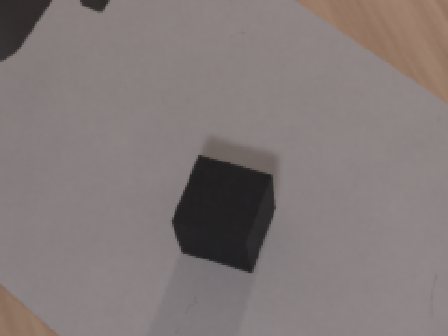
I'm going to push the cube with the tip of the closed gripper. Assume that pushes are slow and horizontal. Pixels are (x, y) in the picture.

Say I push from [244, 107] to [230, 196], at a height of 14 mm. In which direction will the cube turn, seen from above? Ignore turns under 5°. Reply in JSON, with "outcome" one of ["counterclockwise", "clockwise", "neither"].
{"outcome": "neither"}
